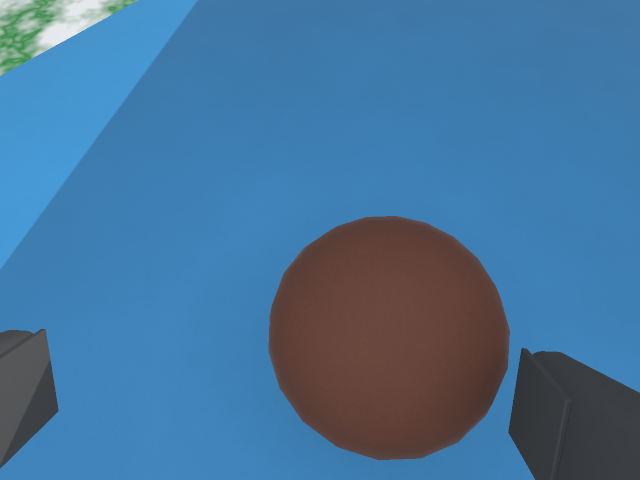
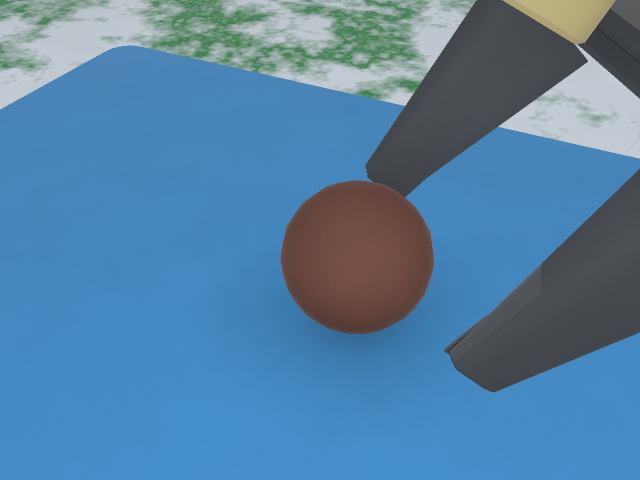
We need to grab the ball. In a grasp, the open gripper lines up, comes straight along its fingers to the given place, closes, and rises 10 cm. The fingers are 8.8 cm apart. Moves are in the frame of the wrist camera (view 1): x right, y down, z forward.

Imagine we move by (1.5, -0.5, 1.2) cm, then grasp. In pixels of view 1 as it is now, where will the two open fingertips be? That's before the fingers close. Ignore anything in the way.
(155, 330) and (559, 346)

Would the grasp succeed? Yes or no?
Yes

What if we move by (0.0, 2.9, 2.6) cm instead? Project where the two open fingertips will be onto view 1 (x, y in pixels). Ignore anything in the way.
(119, 452) and (464, 470)
